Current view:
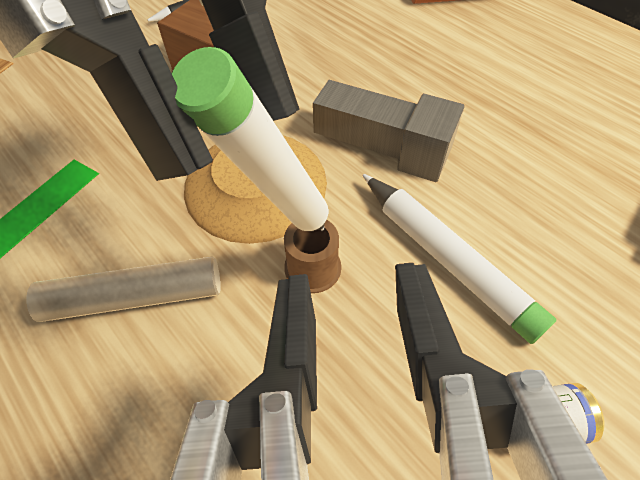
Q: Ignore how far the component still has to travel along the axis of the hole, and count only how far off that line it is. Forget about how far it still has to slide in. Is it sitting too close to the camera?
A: No
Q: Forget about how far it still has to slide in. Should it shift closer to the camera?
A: Yes
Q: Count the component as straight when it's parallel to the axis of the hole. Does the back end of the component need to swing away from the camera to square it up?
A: Yes
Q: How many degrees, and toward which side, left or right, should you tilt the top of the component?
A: 12.9 degrees, right
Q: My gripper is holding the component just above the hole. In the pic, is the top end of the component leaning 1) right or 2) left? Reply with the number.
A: 2
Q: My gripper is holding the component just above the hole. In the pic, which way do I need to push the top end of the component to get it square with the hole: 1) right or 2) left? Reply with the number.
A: 1
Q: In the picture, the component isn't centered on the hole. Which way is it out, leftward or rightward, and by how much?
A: Rightward, 6 mm
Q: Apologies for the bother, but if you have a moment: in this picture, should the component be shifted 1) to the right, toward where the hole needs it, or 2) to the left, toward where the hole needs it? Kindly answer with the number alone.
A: 2
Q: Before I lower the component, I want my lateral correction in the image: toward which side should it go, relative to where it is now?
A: The left.
